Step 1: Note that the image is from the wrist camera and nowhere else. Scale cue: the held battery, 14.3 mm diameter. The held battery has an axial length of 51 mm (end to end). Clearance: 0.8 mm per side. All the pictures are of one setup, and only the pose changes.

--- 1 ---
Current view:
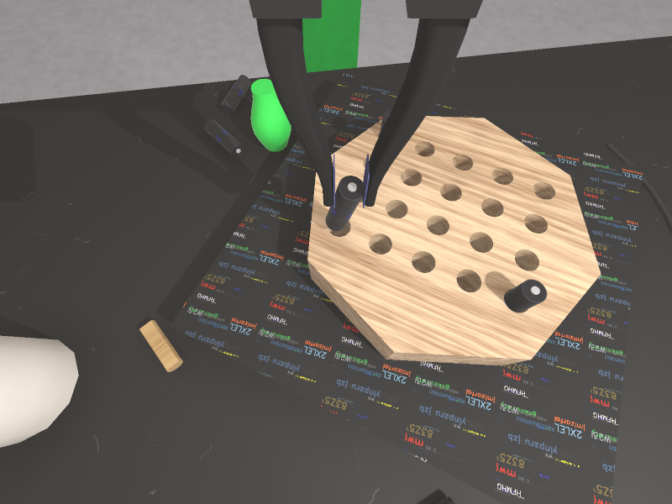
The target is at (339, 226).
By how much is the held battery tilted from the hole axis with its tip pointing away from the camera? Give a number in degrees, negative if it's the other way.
10

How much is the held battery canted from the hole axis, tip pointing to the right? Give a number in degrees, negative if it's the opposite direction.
-10

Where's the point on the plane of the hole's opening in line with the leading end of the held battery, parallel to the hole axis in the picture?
(336, 228)

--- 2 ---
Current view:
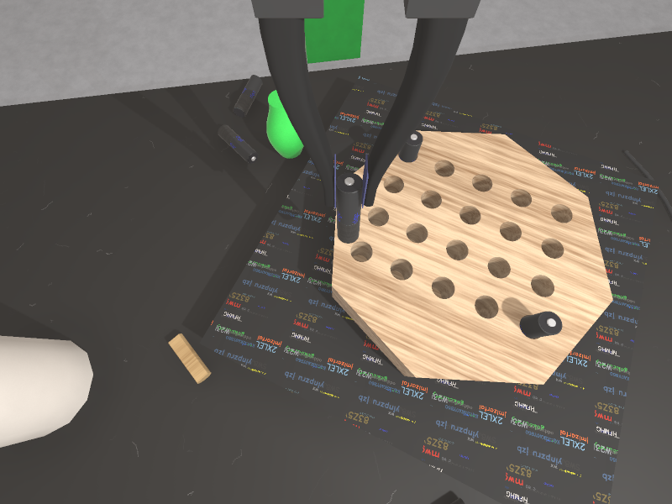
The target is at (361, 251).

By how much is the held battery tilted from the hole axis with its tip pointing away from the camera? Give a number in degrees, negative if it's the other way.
-10

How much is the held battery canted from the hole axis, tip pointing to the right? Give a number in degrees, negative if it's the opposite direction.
3

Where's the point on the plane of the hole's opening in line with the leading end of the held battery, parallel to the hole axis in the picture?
(347, 246)

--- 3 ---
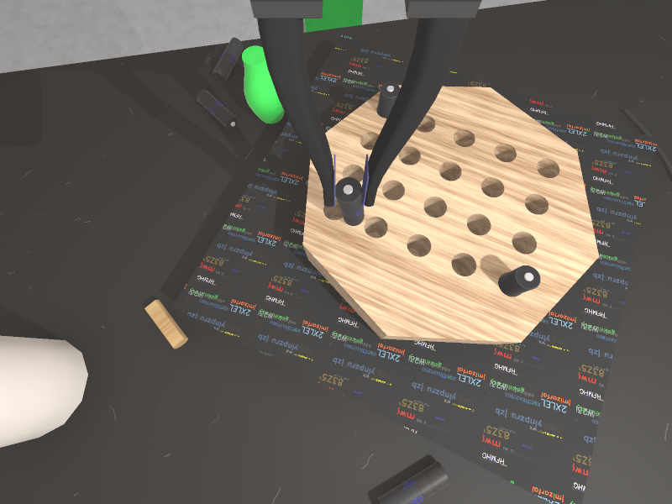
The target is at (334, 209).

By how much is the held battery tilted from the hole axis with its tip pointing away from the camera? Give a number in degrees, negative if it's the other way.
9

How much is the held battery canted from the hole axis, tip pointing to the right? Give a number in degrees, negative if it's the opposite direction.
5

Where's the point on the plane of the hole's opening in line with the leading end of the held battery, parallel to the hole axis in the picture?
(353, 218)

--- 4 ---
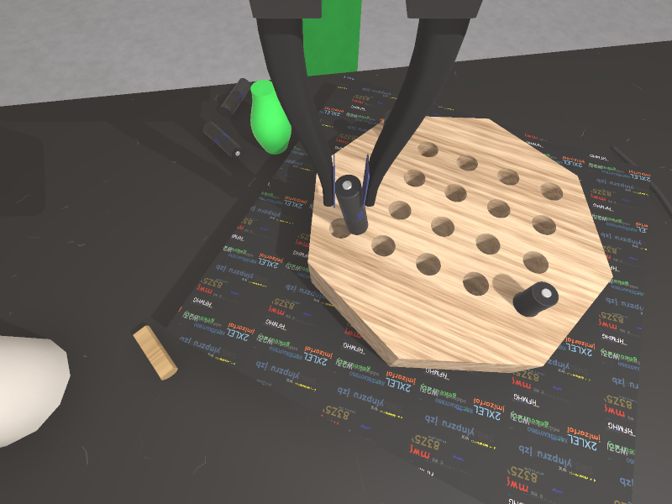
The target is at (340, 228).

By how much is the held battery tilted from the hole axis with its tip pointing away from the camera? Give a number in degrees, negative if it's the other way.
7

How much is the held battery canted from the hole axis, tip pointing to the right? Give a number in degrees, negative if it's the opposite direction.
9

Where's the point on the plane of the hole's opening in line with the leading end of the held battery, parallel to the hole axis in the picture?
(357, 228)

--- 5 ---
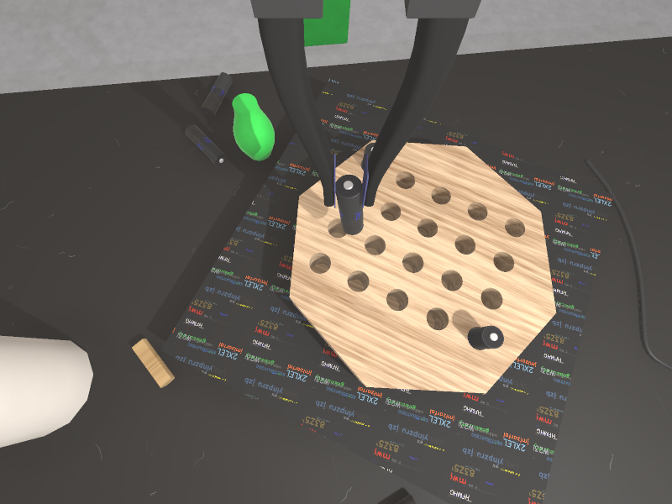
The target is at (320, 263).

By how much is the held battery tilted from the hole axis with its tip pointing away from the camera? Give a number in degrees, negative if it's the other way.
-1

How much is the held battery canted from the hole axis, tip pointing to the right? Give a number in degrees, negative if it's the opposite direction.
8

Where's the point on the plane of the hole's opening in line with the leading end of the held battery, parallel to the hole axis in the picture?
(349, 240)

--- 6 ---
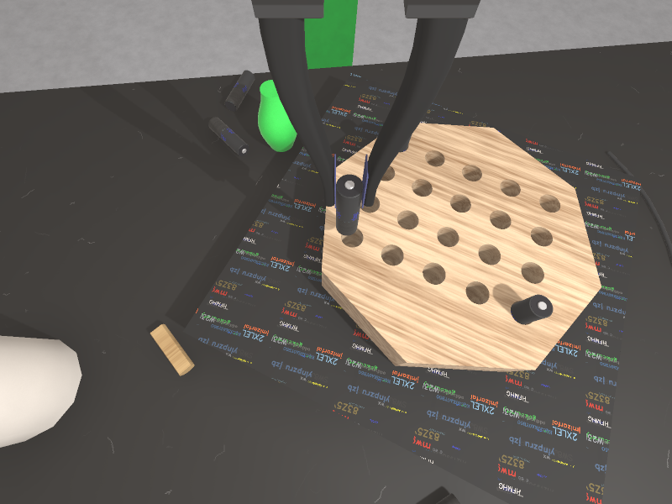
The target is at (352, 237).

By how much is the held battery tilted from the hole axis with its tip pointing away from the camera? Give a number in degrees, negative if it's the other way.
2

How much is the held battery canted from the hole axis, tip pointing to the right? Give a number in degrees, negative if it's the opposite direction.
2

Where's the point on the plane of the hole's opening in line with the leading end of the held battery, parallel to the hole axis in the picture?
(345, 236)

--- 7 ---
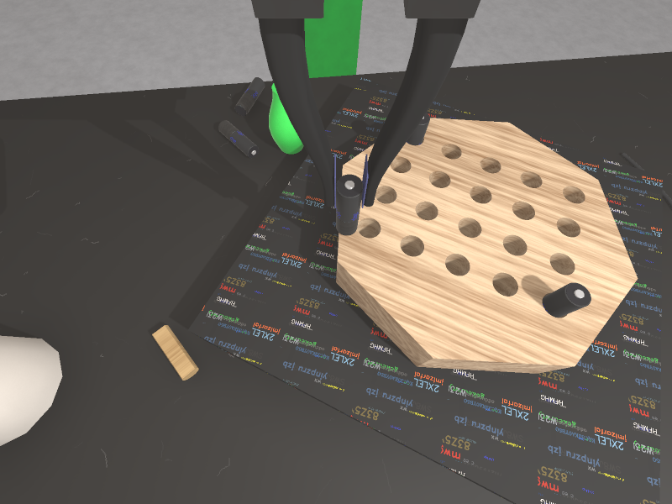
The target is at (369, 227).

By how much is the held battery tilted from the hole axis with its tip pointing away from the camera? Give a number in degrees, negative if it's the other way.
7

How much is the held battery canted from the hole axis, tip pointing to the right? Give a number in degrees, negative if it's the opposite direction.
0

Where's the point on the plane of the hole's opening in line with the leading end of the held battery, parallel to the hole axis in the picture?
(346, 228)

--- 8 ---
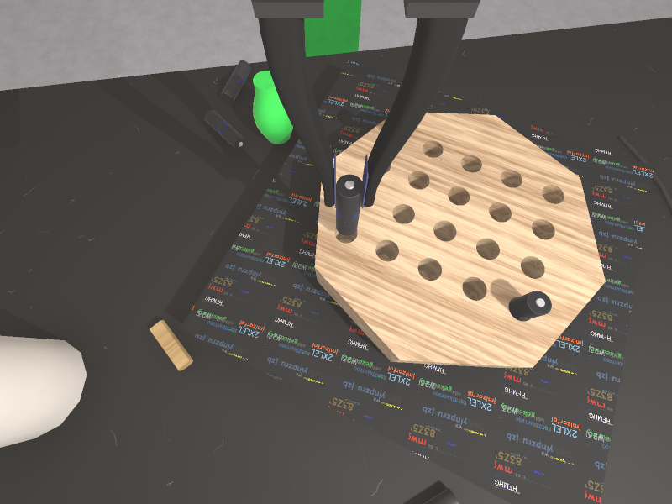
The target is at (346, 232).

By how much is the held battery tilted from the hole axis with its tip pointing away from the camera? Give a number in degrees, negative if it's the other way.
0

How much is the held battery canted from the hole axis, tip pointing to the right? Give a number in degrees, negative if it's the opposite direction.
0

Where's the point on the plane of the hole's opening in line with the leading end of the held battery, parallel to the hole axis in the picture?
(346, 232)
